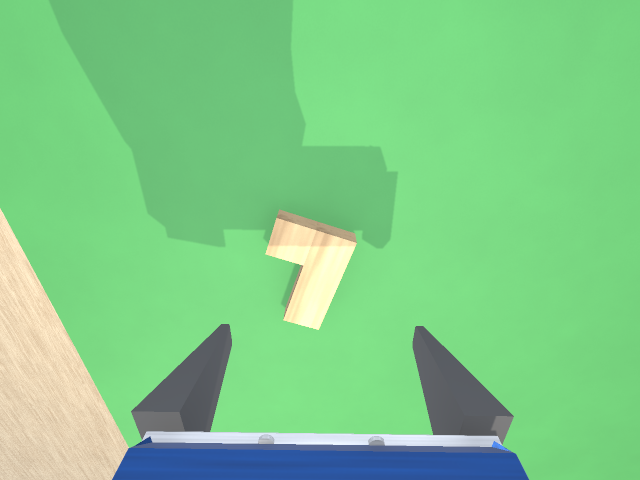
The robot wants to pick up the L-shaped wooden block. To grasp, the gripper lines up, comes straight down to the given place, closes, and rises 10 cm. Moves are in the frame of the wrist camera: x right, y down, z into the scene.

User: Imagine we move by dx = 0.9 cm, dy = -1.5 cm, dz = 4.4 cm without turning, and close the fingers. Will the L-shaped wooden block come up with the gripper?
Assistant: No.

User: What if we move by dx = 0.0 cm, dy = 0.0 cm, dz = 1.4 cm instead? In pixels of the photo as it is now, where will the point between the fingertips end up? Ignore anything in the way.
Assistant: (321, 326)

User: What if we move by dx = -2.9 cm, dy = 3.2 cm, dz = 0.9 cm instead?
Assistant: (265, 391)

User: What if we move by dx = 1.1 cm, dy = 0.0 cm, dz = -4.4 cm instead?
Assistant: (353, 369)

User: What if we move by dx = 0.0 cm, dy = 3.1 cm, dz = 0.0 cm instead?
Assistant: (322, 397)

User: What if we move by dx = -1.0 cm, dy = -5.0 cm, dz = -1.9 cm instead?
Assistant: (300, 231)

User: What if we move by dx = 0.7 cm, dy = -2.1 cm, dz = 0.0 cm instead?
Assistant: (336, 290)

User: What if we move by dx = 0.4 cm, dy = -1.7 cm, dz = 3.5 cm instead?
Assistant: (328, 289)
